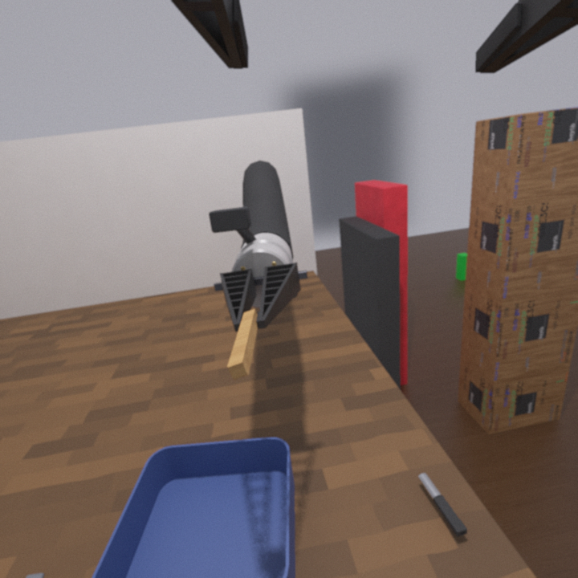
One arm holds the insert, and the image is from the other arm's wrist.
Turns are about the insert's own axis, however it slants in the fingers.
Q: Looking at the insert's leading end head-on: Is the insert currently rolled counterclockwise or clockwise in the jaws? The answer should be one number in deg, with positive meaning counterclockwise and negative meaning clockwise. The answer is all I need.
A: 13
